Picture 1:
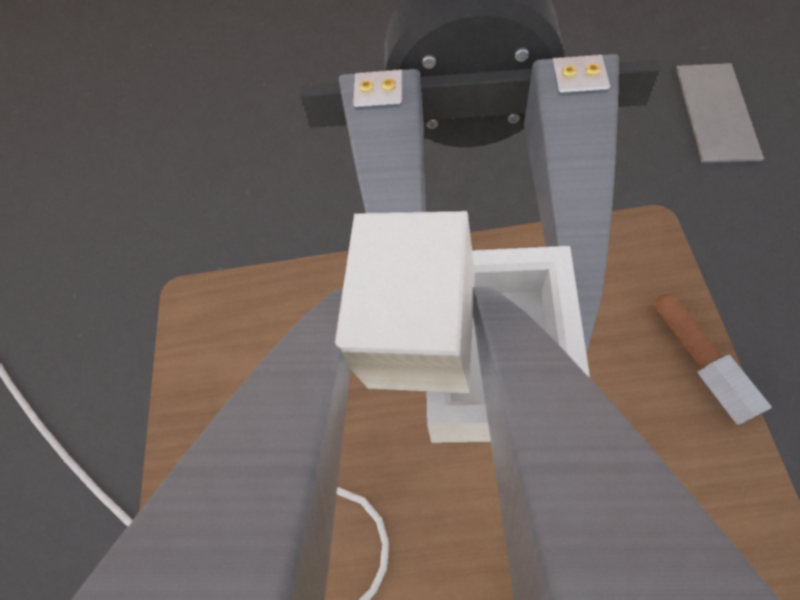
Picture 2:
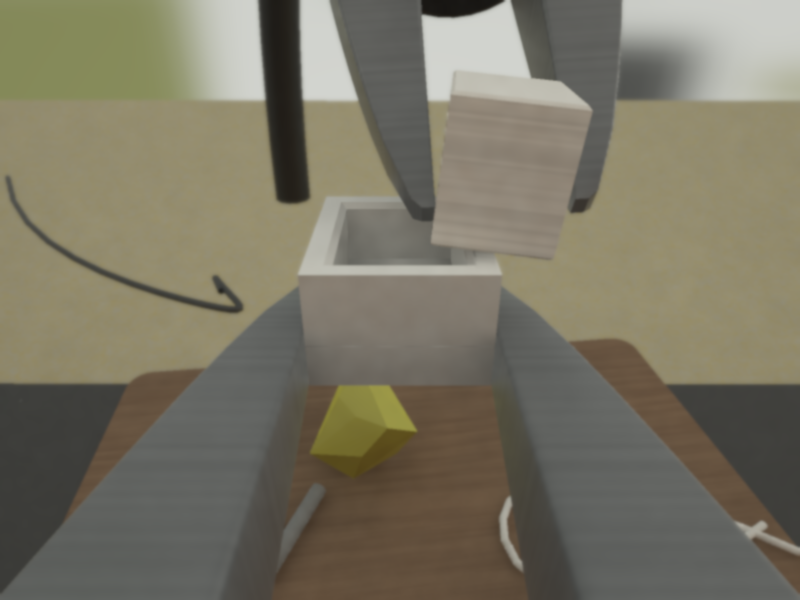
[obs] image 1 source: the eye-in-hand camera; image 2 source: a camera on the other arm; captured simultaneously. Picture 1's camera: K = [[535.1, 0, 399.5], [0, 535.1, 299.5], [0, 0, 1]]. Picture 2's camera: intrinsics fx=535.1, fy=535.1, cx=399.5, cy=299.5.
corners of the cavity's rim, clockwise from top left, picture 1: [445, 271], [550, 266], [567, 396], [450, 399]
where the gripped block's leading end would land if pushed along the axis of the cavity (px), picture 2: [487, 230]
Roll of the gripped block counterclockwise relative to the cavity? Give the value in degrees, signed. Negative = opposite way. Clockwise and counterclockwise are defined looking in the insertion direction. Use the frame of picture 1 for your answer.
-6
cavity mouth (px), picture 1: [502, 330]
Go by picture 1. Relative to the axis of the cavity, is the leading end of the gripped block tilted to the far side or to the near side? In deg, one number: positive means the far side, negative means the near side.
0
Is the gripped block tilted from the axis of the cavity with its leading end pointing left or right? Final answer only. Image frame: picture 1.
right
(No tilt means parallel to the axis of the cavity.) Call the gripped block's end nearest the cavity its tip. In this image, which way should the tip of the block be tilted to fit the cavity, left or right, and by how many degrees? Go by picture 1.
Left, 5 degrees
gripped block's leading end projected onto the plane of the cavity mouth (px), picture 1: [423, 331]
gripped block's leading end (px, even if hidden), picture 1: [423, 329]
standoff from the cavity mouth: 1.3 mm
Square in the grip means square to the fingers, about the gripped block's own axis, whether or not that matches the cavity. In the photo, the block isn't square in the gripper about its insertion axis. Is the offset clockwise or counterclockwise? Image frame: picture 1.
Clockwise
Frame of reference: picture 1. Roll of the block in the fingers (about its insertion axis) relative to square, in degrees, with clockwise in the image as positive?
6°
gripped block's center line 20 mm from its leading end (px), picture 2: [503, 139]
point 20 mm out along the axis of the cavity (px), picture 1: [510, 299]
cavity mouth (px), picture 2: [400, 229]
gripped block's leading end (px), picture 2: [487, 224]
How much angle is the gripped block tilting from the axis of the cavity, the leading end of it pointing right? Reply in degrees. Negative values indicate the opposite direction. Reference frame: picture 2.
-5
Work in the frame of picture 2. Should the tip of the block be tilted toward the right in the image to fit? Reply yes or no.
yes
